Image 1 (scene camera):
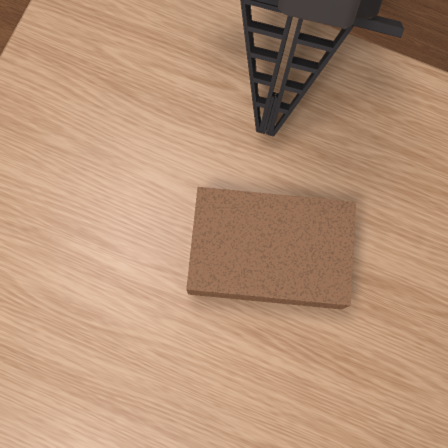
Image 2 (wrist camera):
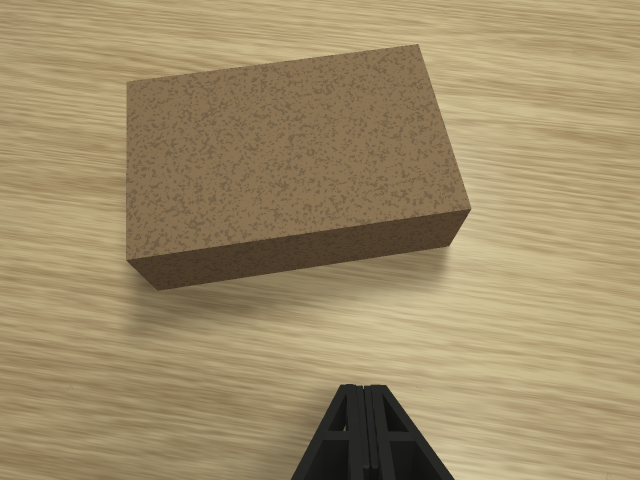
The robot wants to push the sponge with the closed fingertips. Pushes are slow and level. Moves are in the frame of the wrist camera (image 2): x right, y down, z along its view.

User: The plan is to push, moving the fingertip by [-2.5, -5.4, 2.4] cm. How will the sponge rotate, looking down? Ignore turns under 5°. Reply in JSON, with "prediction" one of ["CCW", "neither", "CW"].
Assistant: {"prediction": "CW"}
